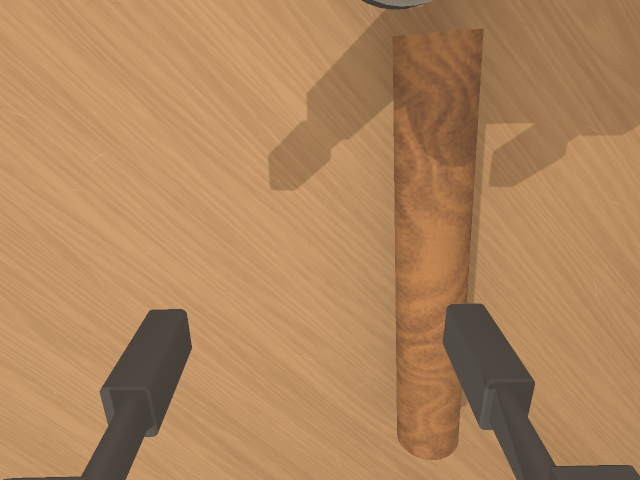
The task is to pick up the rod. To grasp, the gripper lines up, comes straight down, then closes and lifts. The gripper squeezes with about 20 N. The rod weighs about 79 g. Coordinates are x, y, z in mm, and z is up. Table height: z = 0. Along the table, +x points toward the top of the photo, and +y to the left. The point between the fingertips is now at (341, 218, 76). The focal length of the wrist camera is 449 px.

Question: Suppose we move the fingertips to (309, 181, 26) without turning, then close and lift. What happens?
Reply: It slips out as the fingers close.

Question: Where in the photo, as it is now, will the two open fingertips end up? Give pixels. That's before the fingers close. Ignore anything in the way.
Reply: (318, 322) and (492, 319)
